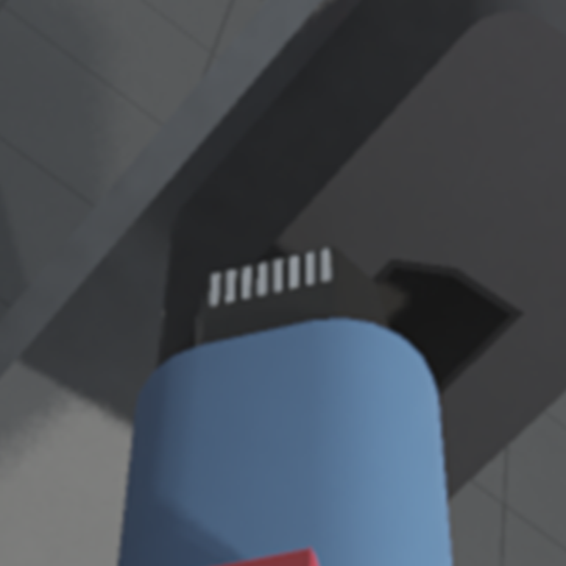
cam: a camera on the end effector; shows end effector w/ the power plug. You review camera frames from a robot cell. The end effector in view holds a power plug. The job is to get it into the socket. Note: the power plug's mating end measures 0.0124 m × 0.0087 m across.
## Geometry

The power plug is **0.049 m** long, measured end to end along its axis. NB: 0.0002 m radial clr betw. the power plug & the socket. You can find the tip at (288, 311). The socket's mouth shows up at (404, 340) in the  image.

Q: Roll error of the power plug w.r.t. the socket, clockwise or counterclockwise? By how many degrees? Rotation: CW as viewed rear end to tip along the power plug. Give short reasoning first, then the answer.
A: Across its tip, its midline runs from (199, 330) to (378, 291)
Matched to the socket, that would run from (233, 369) to (346, 249)
So it's rolled about 37° clockwise
Answer: Clockwise, 37°
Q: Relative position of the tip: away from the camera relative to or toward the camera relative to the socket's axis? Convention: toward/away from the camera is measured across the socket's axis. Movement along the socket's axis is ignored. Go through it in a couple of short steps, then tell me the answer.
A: Tip at (288, 311), socket at (404, 340)
Gap along the axis ≈ 6.5 mm
Pushed straight in, it lands at (289, 257)
Its miss has a component of 86.4 px toward the camera
Scale that way ≈ 11.67 px/mm
Offset = 86.4 / 11.67 = 7.4 mm
Answer: Toward
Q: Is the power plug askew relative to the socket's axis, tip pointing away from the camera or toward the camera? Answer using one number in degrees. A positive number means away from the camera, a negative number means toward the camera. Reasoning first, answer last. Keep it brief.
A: If it were straight, the power plug would be seen about 35° from end-on
It's seen about 35° from end-on
Its rear end leans 35 - 35 = 0°
Answer: 0
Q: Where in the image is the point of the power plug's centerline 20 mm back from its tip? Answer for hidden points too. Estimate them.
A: (285, 504)
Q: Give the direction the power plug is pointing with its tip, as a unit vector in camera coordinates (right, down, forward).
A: [0.00, -0.61, 0.79]
